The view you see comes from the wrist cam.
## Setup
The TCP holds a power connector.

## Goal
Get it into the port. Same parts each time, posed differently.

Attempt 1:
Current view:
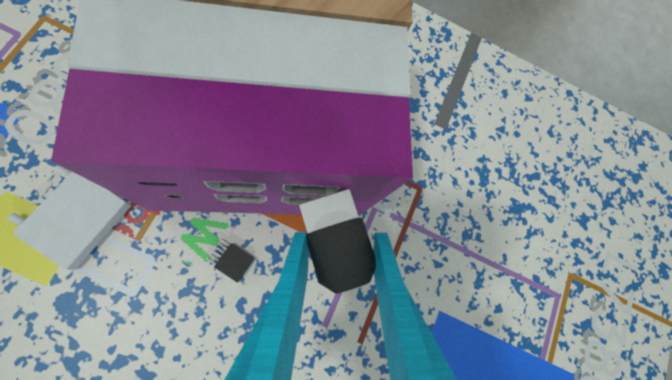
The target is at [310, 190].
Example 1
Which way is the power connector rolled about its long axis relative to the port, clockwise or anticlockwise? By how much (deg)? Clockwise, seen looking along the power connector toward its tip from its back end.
anticlockwise, 10°
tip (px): [324, 199]
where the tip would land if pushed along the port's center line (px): [324, 191]
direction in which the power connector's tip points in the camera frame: [-0.30, -0.94, 0.17]

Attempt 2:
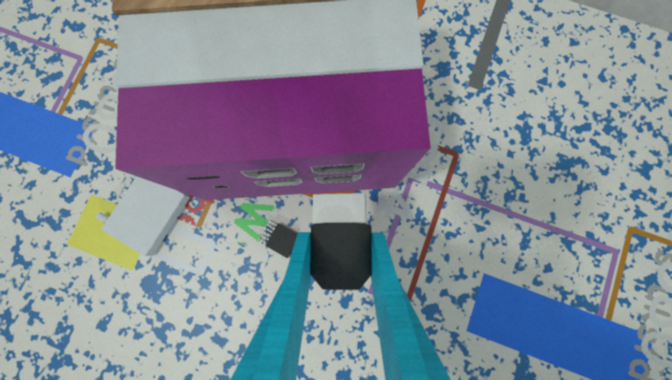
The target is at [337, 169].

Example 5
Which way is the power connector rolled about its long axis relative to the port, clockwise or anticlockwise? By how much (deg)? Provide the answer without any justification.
anticlockwise, 8°
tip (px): [341, 196]
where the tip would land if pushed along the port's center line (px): [339, 166]
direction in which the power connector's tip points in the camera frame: [0.01, -0.98, 0.21]

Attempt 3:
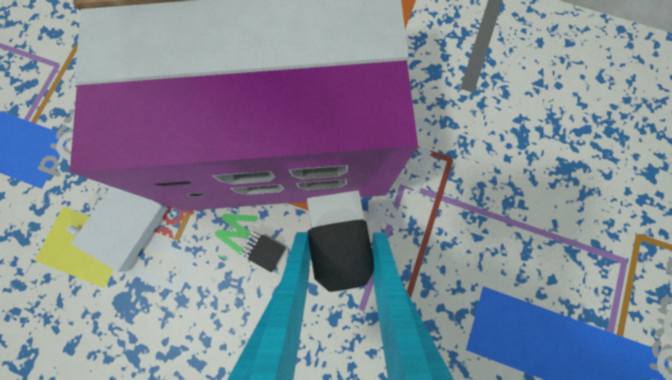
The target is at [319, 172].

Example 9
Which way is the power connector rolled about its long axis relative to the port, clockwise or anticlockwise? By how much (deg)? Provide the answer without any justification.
clockwise, 6°
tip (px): [331, 197]
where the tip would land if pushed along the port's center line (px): [330, 176]
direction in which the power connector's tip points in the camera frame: [-0.17, -0.96, 0.21]

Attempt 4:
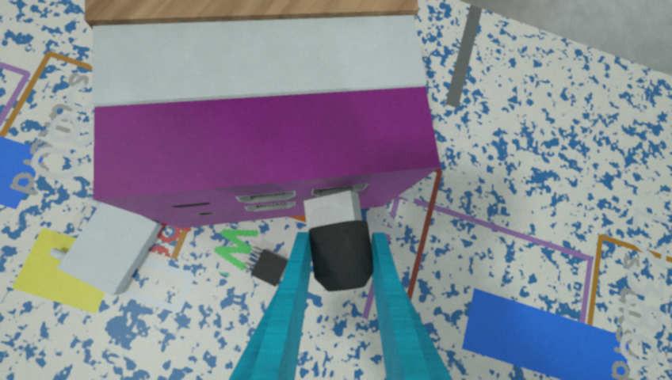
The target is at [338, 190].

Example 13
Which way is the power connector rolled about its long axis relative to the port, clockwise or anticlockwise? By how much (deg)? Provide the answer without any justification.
anticlockwise, 31°
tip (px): [333, 197]
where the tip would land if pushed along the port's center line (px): [332, 191]
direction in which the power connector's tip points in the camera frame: [-0.14, -0.97, 0.20]

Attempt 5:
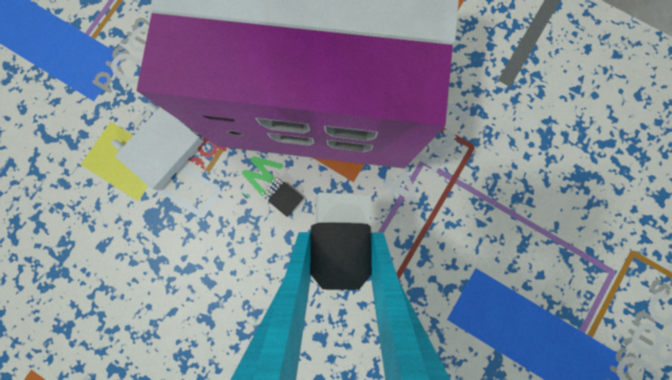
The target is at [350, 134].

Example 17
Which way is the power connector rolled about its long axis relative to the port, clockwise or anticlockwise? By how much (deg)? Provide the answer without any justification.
clockwise, 12°
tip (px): [341, 196]
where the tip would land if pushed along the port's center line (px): [349, 130]
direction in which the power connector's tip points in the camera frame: [0.01, -0.98, 0.21]

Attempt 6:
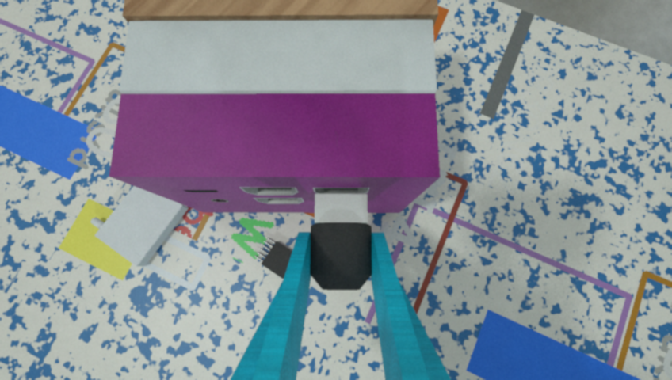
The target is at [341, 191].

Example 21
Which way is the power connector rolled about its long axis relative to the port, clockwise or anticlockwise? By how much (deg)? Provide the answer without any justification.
0°
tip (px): [341, 196]
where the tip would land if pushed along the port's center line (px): [341, 191]
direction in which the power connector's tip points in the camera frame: [0.01, -0.98, 0.21]

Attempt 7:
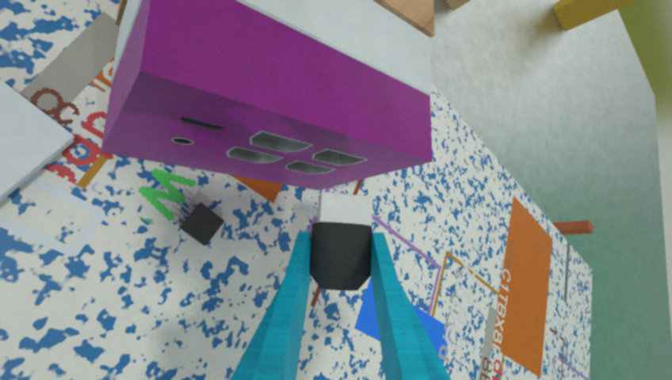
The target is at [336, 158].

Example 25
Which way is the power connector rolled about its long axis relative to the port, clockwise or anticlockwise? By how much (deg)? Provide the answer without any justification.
anticlockwise, 26°
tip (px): [343, 196]
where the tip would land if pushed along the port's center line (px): [344, 155]
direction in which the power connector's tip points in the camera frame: [0.05, -0.98, 0.20]

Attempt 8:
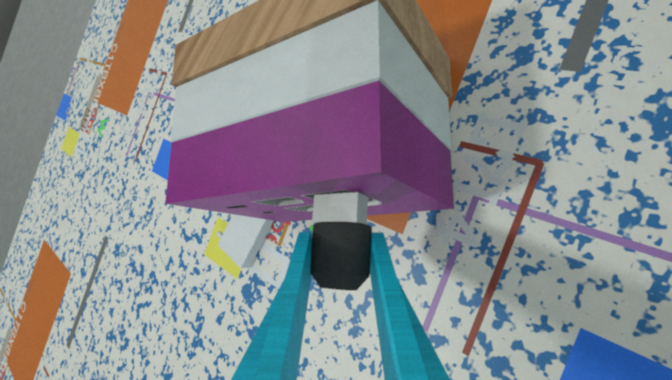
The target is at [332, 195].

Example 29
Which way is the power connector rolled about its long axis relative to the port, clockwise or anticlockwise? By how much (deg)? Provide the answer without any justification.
clockwise, 1°
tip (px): [344, 196]
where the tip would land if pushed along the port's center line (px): [344, 194]
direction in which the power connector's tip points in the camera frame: [0.07, -0.97, 0.22]
